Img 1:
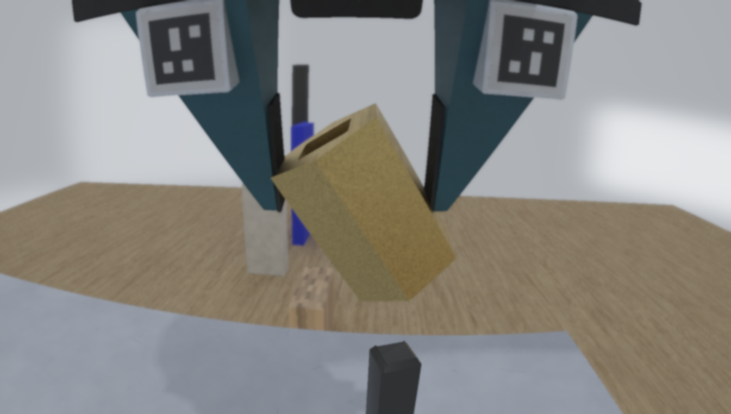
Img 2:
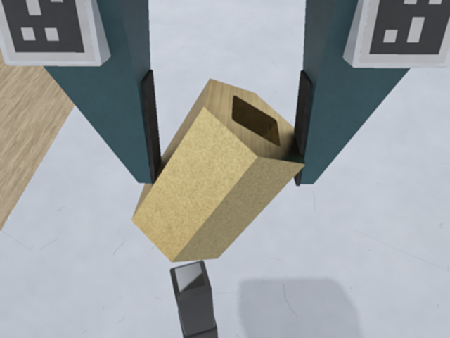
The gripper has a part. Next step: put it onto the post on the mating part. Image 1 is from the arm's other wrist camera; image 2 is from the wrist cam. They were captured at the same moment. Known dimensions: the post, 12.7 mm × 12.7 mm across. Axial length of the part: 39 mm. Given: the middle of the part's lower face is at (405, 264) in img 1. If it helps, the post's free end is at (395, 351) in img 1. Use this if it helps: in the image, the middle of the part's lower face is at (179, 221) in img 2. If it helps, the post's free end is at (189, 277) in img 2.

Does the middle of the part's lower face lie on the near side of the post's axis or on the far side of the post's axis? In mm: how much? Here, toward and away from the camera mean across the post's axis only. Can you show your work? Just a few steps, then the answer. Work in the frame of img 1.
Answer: Img 1: leading end at (405, 264), post at (395, 351)
Img 2: leading end at (179, 221), post at (189, 277)
Let g be the gap along the axis, d the offset away from img 1's camera, and s the offset to the right in img 1
s ≈ 0.7 mm
In img 1 it looks 22.9 mm out along the axis: 0.8 g + 0.6 d = 22.9
In img 2 it looks 15.8 mm out along the axis: 0.47 g - 0.82 d + 0.33 s = 15.8
Solving: g = 30.0 mm, d = -1.8 mm
Final answer: 1.8 mm to the near side

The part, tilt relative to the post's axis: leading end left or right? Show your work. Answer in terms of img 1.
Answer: Leading end at (405, 264)
30 mm back along its center line: (346, 170)
If it were straight, that would be at (413, 149)
The difference has a component of 64.3 px left
At about 4.22 px/mm, that's 64.3 / 4.22 = 15.2 mm
Its rear end leans asin(15.2 / 30) = 30° that way, so its leading end points right
Final answer: right

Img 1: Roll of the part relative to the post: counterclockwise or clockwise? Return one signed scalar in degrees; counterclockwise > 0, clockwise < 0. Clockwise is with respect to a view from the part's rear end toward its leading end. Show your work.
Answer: Across its leading end, its midline runs from (362, 284) to (451, 242)
Matched to the post, that would run from (364, 294) to (445, 234)
So it's rolled about 22° clockwise
Final answer: -22

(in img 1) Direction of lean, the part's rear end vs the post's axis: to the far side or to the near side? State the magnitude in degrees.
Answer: 14° to the near side

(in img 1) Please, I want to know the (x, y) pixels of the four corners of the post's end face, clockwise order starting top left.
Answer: (373, 345), (404, 339), (418, 358), (385, 365)

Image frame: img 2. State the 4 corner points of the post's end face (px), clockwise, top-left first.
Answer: (172, 267), (201, 260), (208, 286), (177, 295)

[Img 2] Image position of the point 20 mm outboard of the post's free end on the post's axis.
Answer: (184, 245)

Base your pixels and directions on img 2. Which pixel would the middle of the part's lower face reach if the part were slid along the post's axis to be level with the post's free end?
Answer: (188, 272)

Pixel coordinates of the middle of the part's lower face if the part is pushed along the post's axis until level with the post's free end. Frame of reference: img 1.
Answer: (397, 355)

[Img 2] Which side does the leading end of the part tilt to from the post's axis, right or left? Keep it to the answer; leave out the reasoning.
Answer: left

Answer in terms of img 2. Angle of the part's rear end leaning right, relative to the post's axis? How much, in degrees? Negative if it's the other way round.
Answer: +33

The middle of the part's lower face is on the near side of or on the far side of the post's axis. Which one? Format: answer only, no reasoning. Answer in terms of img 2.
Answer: far side

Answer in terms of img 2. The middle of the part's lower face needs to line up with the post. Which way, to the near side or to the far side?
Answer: near side

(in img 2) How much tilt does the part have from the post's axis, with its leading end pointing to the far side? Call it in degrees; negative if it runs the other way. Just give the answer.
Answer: 0
